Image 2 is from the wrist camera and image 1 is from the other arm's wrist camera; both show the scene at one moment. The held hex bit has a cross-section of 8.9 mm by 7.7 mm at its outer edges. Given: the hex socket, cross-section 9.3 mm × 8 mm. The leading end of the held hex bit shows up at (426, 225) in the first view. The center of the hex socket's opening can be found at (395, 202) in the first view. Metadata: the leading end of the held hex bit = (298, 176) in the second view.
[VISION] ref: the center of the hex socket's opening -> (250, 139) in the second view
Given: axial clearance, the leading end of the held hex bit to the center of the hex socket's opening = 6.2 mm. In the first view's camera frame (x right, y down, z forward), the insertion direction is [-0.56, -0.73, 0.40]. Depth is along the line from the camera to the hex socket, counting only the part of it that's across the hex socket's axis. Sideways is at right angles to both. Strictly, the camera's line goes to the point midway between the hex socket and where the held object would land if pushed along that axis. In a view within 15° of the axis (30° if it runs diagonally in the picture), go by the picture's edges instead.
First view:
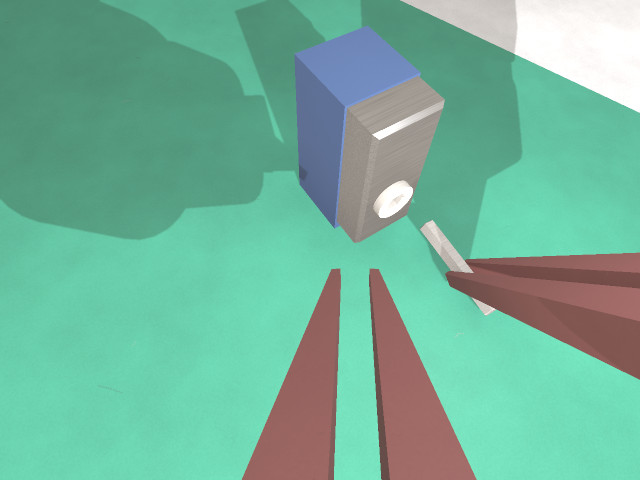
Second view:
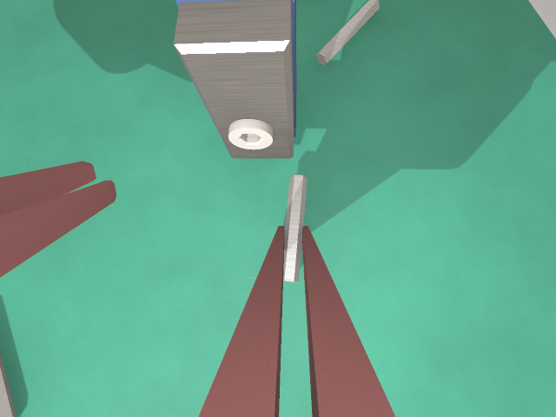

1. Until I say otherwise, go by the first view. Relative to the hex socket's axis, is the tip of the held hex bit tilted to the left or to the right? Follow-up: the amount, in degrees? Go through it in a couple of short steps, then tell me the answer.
Tip at (426, 225)
50 mm back along its center line: (489, 307)
If it were straight, that would be at (497, 302)
The difference has a component of 8.9 px to the left
At about 2.22 px/mm, that's 8.9 / 2.22 = 4.0 mm
Its tail end leans asin(4.0 / 50) = 5° that way, so its tip points to the right
Answer: Right, 5 deg

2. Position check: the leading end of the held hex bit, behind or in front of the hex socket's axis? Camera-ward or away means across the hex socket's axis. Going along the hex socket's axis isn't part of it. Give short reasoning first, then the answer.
The first view: tip at (426, 225), hex socket at (395, 202)
The second view: tip at (298, 176), hex socket at (250, 139)
Let g be the gap along the axis, d the offset away from the first view's camera, and s the offset to the right in the first view
s ≈ 3.5 mm
In the first view it looks 18.6 mm out along the axis: 0.93 g + 0.38 d = 18.6
In the second view it looks 25.4 mm across the axis (right is positive): 0.67 d + 0.74 s = 25.4
Solving: g = 6.1 mm, d = 34.0 mm
Answer: Behind

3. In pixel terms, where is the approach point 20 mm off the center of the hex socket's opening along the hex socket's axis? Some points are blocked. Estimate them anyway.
(425, 235)

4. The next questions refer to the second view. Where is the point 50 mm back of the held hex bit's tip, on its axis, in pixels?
(289, 277)

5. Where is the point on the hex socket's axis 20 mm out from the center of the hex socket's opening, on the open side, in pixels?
(248, 183)

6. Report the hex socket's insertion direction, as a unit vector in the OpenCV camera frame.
[0.03, -0.96, 0.26]

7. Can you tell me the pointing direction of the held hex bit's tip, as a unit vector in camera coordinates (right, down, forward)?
[0.10, -0.97, 0.23]

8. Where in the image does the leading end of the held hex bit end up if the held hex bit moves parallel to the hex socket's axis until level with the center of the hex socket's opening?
(298, 165)

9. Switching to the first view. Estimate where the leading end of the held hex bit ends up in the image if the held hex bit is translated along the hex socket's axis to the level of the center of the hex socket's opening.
(418, 216)

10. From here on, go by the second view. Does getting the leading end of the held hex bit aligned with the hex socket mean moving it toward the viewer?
Yes
